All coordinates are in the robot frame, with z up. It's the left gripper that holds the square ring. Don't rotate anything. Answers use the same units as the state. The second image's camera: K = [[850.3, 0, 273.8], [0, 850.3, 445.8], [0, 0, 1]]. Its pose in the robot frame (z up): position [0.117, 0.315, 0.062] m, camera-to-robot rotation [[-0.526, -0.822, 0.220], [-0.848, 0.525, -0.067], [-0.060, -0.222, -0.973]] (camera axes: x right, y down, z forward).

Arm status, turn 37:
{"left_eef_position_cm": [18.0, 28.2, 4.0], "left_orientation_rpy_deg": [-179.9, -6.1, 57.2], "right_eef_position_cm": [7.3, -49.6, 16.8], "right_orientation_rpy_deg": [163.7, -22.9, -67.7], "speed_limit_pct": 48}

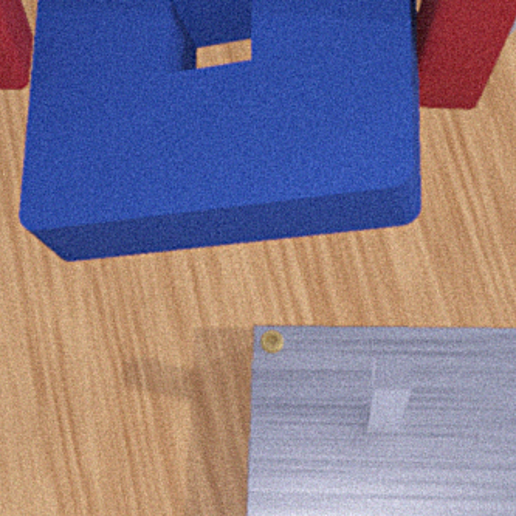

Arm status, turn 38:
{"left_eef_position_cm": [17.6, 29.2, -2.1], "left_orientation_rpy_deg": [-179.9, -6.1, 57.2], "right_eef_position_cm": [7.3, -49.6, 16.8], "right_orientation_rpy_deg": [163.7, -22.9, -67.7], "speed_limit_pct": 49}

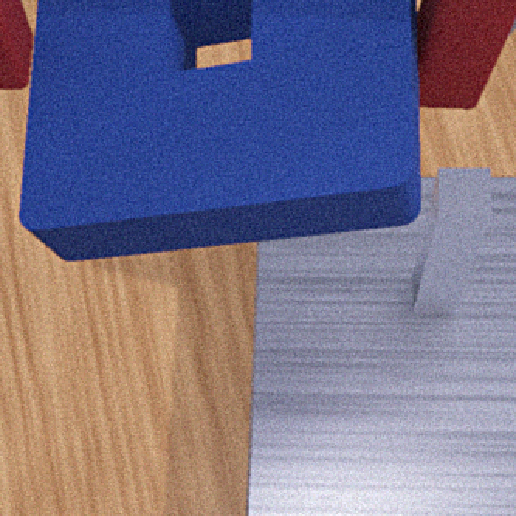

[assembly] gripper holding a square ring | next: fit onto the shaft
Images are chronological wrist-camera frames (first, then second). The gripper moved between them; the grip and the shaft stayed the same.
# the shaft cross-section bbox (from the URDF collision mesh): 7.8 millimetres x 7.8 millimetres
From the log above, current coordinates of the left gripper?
[17.6, 29.2, -2.1]
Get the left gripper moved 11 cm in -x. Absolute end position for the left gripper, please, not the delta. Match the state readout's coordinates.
[6.6, 29.2, -2.1]
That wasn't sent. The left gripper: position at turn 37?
[18.0, 28.2, 4.0]
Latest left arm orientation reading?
[-179.9, -6.1, 57.2]
